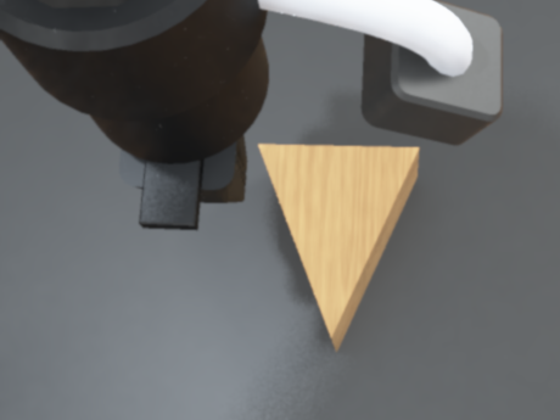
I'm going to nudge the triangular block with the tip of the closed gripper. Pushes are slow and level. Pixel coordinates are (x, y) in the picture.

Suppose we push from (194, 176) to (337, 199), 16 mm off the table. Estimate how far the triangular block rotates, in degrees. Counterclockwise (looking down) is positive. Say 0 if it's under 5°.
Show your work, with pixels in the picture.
In the picture, it goes mostly right.
The center of mass is at (338, 221).
The push's line passes above the center of mass.
Pushing right, above the center of mass, turns it clockwise.
Answer: -28
